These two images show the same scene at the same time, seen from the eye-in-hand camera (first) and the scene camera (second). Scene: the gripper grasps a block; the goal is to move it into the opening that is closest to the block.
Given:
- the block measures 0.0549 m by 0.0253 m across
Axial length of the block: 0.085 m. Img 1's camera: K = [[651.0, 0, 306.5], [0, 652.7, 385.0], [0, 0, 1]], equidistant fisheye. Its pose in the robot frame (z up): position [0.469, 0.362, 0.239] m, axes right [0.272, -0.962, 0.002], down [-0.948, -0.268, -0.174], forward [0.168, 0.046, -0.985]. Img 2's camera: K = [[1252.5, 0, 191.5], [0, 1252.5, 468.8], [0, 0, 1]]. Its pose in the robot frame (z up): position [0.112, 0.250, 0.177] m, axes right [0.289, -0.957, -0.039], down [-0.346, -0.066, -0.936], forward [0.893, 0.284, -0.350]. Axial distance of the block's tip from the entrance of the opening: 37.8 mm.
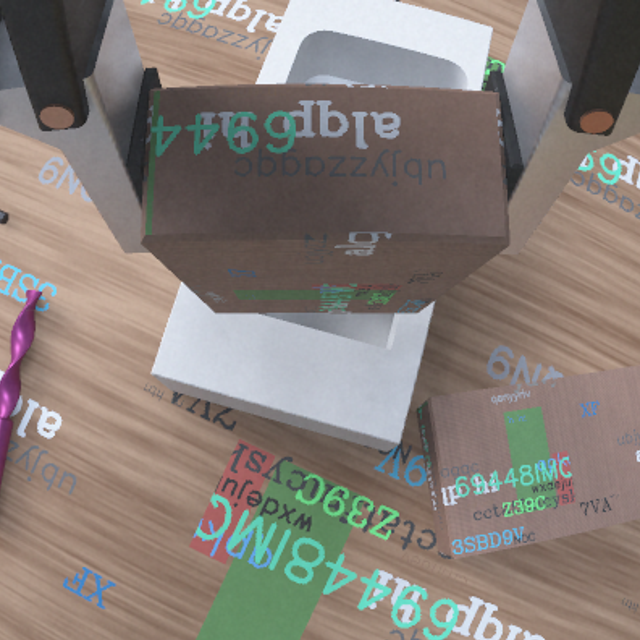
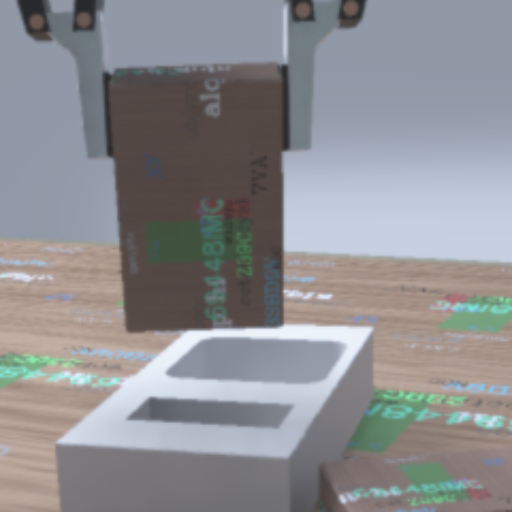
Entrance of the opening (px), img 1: (317, 287)
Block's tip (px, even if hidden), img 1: (316, 267)
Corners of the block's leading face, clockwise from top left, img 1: (221, 227), (411, 228), (412, 310), (219, 310)
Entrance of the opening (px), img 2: (210, 412)
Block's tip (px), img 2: (204, 317)
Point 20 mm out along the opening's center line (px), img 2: (209, 360)
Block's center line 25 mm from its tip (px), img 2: (202, 250)
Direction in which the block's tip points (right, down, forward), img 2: [0.04, 0.87, 0.49]
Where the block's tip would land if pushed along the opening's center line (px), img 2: (208, 418)
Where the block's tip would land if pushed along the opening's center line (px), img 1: (314, 307)
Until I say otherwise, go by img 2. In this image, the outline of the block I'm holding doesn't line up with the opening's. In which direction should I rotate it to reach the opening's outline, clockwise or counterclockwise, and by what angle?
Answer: Clockwise, 16°.
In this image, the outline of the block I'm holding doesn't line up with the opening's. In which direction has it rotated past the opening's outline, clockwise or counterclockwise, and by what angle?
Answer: Counterclockwise, 16°.
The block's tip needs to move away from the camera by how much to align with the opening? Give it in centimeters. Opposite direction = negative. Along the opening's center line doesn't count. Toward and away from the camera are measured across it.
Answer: +0.71
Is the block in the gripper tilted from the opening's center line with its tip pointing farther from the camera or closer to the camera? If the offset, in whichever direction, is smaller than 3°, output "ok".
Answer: Farther
